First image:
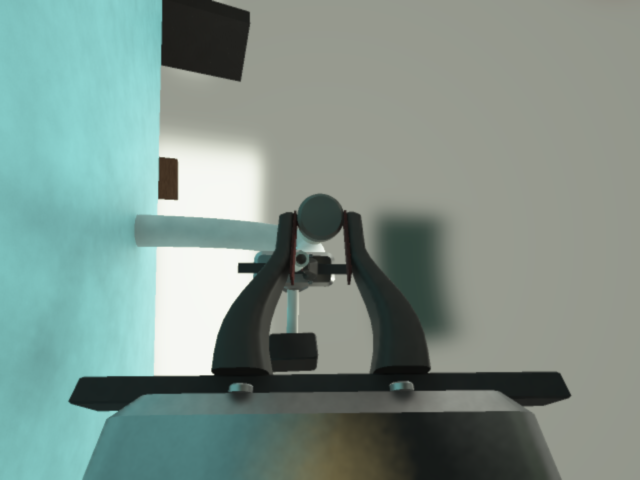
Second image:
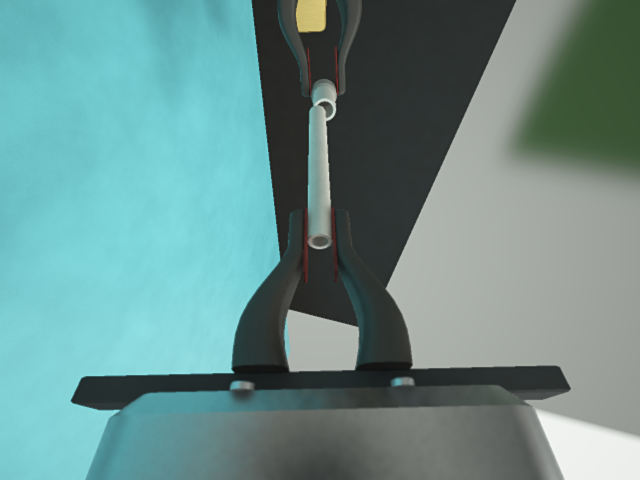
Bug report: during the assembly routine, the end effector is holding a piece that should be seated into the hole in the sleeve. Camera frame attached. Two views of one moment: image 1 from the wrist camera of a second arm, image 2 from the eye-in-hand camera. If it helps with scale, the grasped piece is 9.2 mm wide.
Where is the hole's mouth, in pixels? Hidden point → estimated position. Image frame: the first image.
x=314, y=228
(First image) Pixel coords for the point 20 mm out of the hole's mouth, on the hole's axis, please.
x=311, y=235
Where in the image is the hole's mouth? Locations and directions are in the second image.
x=324, y=110
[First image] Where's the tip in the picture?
x=301, y=259
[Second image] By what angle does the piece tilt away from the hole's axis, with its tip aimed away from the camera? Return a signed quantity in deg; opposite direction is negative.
0
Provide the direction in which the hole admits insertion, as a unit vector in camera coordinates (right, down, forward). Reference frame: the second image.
[-0.02, -0.78, 0.62]
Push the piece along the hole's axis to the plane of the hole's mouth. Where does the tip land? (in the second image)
x=317, y=90
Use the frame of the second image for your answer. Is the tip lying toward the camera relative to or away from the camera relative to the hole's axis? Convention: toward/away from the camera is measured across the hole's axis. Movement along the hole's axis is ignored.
toward
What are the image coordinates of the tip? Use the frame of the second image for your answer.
x=317, y=113
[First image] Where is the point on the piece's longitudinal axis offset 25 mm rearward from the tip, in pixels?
x=299, y=261
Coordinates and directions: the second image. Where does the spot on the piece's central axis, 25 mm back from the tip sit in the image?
x=317, y=137
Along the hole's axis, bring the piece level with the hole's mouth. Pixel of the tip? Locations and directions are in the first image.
x=304, y=254
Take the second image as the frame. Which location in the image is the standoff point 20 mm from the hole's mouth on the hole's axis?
x=325, y=125
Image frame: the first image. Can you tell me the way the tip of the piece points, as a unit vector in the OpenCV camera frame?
[0.12, -0.12, -0.99]
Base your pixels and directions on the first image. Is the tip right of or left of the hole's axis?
left
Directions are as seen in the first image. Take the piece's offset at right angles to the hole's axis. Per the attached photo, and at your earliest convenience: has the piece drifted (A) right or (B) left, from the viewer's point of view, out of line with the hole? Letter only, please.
B
